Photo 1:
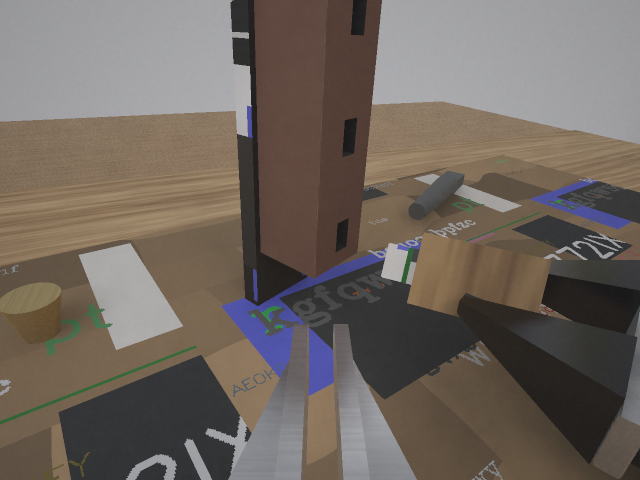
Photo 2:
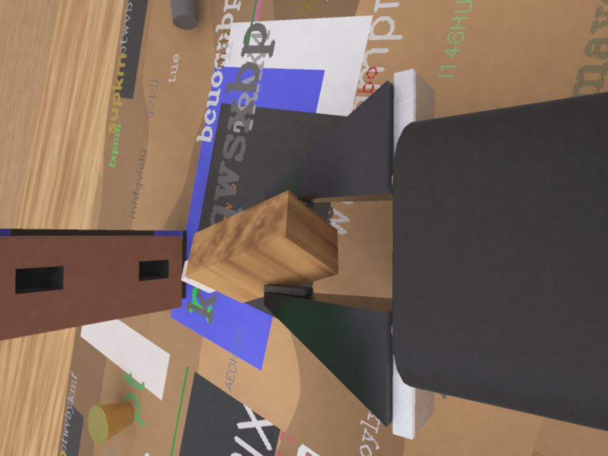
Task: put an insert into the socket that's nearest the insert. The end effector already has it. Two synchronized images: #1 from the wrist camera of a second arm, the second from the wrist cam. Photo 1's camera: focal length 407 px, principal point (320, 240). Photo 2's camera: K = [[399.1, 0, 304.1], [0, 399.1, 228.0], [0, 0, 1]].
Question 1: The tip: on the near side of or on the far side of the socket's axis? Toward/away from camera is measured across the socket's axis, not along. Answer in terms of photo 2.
Far side

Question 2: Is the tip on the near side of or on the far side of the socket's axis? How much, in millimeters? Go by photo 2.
2.2 mm to the far side

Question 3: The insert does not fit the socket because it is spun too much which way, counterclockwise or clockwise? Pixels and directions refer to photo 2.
clockwise

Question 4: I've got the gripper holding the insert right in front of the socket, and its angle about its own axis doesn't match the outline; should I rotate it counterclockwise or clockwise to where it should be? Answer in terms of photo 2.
Rotate it 28° counterclockwise.

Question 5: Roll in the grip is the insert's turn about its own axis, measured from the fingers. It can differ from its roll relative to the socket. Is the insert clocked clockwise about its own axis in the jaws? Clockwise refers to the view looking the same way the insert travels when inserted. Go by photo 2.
Yes

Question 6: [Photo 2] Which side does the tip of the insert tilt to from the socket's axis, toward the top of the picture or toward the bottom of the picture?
Down

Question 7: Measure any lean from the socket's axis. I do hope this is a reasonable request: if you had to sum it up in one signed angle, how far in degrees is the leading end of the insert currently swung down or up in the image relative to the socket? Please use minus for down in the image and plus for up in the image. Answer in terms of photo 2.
-18°
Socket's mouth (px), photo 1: (342, 235)
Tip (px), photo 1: (386, 259)
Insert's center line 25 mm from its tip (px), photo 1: (450, 275)
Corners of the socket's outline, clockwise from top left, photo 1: (337, 223), (348, 217), (346, 246), (335, 252)
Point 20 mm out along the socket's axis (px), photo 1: (381, 251)
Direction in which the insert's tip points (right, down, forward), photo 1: [-0.93, -0.22, 0.30]
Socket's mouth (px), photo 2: (154, 270)
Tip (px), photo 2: (196, 277)
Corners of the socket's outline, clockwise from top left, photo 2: (138, 261), (168, 259), (168, 278), (138, 281)
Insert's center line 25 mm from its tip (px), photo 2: (243, 260)
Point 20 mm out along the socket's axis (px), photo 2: (186, 273)
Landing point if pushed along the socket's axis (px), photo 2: (158, 273)
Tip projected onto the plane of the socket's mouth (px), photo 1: (339, 240)

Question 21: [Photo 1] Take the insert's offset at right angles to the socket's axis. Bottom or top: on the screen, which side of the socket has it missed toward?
bottom
